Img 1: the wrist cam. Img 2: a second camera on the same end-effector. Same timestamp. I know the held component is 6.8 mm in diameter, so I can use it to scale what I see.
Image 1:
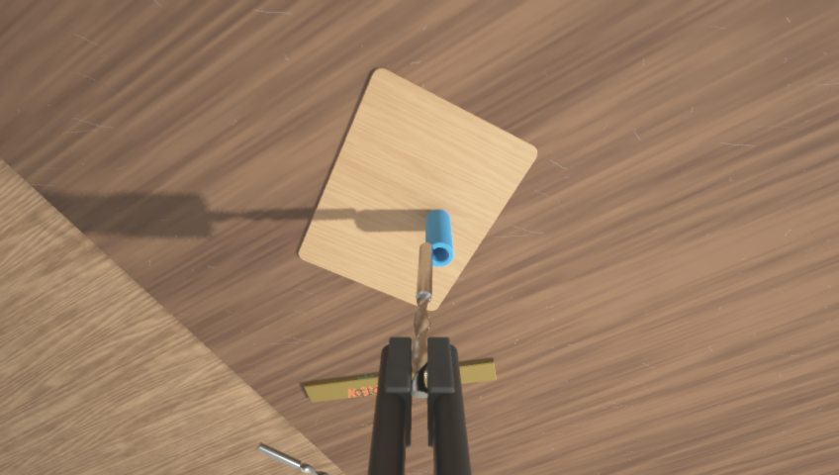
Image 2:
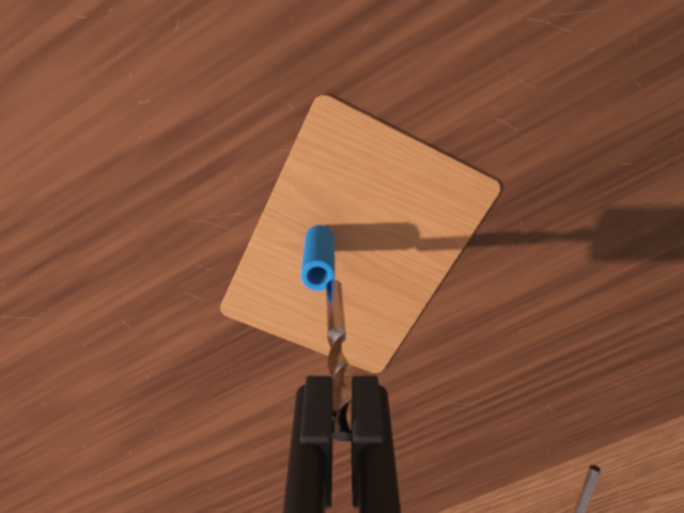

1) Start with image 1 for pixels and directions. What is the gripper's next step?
Tilt the held component's rear end 2° nearer to the camera, pivoting on its leading end. Move the held component 6.4 mm to the right and 4.7 mm further from the camera. Then push it straight in.
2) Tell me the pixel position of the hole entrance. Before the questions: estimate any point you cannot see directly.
(439, 255)
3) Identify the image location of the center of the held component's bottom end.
(426, 247)
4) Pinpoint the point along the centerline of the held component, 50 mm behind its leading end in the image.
(422, 316)
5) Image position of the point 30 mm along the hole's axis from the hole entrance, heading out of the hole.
(441, 291)
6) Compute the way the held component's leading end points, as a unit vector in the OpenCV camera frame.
[0.04, -0.52, 0.85]
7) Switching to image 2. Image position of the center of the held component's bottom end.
(333, 286)
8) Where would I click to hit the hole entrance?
(317, 276)
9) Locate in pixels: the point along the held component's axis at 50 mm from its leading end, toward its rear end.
(337, 356)
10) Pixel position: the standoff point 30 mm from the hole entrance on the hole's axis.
(315, 315)
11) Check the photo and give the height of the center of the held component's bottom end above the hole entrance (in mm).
0.3 mm
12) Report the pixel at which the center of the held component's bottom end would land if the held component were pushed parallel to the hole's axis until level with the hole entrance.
(333, 285)
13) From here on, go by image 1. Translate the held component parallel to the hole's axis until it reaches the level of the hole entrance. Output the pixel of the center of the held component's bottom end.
(426, 247)
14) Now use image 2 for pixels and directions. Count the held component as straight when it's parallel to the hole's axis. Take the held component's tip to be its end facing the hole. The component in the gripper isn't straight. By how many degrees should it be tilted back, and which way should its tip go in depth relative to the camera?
2°, tip toward the camera
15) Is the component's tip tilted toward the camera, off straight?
No.
